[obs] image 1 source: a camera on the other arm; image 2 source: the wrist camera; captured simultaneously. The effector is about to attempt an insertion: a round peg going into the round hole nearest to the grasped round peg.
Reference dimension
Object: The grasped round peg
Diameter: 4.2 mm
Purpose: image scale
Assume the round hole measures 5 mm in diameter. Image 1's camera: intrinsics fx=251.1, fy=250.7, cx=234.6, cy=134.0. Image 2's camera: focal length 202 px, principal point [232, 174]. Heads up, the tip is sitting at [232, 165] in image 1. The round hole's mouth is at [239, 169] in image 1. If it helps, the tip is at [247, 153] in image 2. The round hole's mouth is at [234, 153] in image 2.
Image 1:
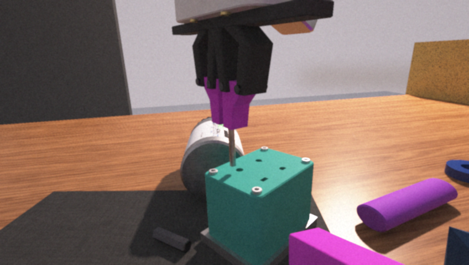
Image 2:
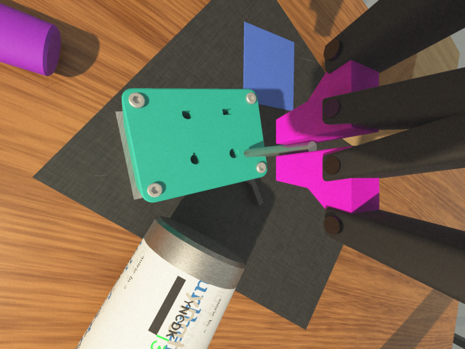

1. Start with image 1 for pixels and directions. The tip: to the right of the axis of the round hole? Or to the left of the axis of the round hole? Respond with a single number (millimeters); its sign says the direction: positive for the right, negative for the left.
-4

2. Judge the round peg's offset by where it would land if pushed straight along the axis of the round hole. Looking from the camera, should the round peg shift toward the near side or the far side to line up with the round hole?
Far side
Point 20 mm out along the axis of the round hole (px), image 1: [238, 142]
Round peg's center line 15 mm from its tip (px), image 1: [231, 144]
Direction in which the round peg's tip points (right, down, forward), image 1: [0.04, 0.96, 0.28]
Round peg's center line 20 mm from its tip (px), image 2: [272, 151]
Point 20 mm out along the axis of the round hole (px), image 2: [255, 149]
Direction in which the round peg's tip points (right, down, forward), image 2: [-0.46, -0.05, 0.89]
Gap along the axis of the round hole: 5 mm
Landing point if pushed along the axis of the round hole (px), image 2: [242, 154]
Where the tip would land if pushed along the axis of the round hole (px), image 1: [233, 171]

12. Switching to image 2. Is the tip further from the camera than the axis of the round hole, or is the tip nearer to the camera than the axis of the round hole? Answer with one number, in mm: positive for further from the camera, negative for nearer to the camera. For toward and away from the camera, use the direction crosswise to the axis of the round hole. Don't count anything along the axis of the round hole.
5

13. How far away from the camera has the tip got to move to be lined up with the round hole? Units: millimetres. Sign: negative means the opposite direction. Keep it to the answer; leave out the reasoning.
-5
